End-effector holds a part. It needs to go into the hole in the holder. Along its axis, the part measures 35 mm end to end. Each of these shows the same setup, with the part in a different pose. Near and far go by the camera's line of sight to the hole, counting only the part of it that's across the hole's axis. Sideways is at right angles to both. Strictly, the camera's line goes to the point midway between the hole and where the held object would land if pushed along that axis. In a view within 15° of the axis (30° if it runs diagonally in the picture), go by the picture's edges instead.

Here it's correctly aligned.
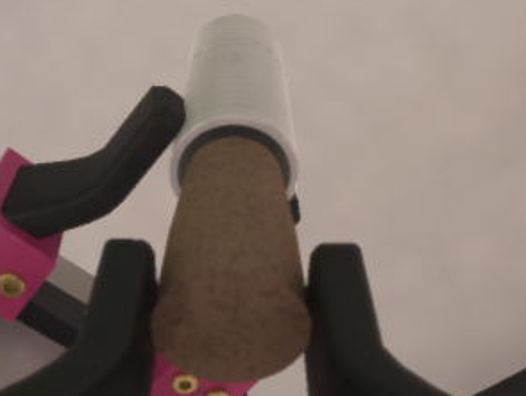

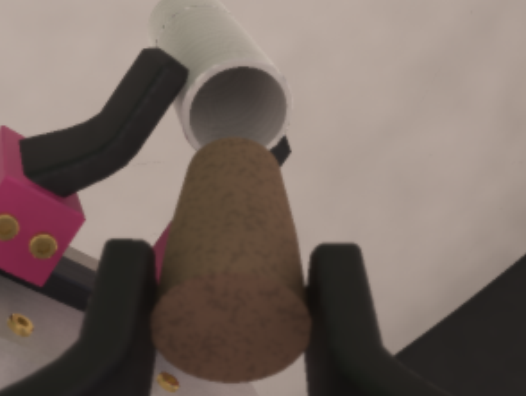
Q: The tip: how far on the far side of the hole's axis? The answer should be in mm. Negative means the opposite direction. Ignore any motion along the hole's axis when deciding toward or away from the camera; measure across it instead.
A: 0.7
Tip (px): (233, 178)
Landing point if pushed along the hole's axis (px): (211, 131)

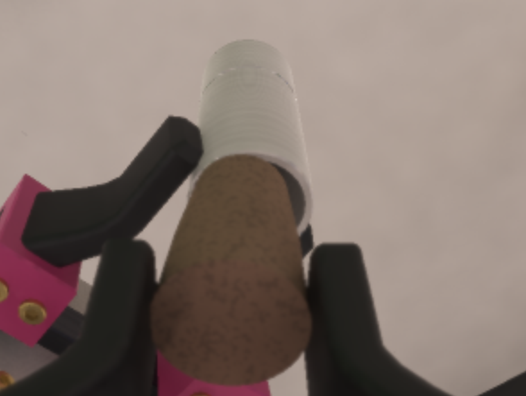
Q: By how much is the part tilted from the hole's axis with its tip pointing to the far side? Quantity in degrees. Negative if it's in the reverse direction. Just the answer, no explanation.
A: 7
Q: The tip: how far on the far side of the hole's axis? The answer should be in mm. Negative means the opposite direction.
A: -2.8
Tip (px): (241, 197)
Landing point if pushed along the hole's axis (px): (241, 193)
